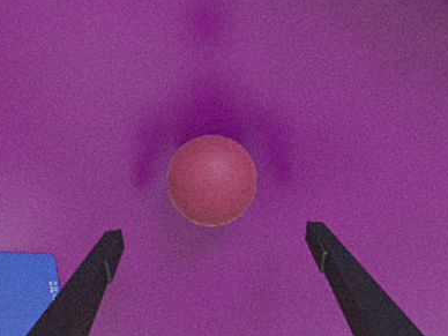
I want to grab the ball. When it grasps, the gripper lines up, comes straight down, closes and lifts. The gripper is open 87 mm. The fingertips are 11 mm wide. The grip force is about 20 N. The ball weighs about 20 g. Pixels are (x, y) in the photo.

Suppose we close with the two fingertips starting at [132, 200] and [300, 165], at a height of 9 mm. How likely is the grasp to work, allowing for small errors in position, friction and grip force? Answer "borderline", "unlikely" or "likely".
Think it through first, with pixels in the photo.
Way in: clear.
The fingers overlap it by 31 mm from their tips.
Width at the pads: 38 mm
Once gripped, the pads press on it about 10° from head-on.
Weight: about 20 g
Center of mass: [211, 179], 9 mm horizontally from the middle of where it's gripped
The pads can hold that.
Answer: likely
